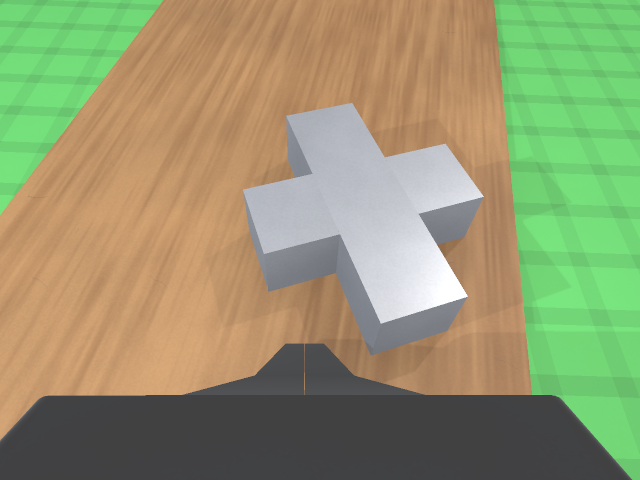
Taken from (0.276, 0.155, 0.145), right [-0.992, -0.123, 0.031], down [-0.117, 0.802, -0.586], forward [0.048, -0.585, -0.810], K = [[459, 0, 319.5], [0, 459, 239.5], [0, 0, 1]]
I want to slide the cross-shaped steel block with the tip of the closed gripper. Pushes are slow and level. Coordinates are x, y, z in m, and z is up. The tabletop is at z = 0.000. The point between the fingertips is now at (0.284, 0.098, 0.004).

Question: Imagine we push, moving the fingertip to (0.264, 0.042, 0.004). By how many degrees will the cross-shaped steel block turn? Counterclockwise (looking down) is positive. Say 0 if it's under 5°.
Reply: 17

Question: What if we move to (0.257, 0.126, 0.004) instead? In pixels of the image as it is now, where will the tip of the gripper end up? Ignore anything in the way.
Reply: (385, 455)

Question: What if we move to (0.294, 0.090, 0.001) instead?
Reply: (278, 329)

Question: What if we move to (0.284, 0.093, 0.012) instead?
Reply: (306, 326)

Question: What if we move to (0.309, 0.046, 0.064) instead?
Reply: (243, 83)

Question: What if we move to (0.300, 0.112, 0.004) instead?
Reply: (248, 387)
